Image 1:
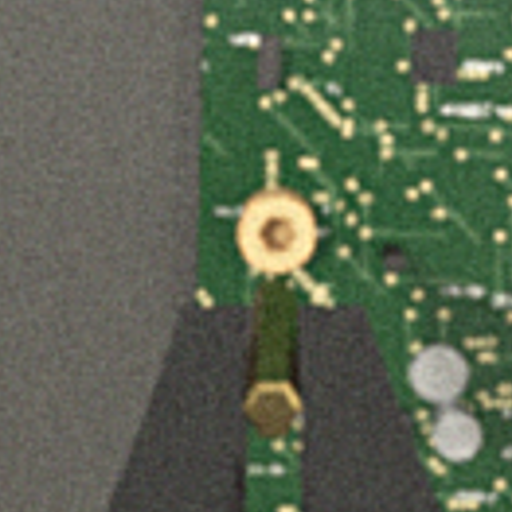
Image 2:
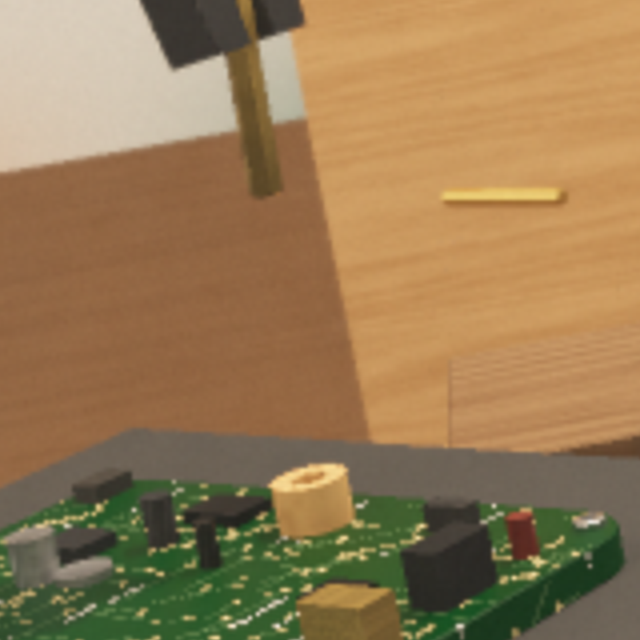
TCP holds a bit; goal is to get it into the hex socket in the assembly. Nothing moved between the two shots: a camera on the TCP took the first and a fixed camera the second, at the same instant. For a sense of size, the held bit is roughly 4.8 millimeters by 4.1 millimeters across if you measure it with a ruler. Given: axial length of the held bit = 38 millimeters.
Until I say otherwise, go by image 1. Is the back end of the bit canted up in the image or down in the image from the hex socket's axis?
Up
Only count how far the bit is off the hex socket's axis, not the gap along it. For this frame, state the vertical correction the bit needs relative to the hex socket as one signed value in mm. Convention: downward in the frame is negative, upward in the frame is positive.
-3.0 mm
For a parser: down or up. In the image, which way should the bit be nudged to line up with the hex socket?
down
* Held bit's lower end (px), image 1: [275, 295]
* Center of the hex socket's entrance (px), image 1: [276, 234]
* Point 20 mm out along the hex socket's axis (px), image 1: [276, 273]
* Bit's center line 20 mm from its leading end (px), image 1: [274, 347]
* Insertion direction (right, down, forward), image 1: [0.01, 0.01, 1.00]
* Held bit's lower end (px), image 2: [266, 193]
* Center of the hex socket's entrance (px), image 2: [308, 477]
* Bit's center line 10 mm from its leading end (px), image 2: [254, 121]
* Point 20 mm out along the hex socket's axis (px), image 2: [279, 339]
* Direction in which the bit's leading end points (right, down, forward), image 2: [0.11, 0.97, 0.23]
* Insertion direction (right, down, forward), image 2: [0.15, 0.97, 0.21]
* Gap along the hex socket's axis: 40.6 mm
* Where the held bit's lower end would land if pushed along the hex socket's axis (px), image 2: [324, 478]
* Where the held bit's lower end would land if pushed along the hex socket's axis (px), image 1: [276, 212]
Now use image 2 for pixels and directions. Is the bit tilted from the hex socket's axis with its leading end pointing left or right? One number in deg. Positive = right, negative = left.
-2
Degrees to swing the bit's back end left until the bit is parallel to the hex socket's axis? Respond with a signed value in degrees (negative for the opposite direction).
2
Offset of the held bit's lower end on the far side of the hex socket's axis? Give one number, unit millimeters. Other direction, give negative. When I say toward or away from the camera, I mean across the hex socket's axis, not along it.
-2.2
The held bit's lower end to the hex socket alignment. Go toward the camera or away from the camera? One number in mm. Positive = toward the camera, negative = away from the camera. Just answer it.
-2.2
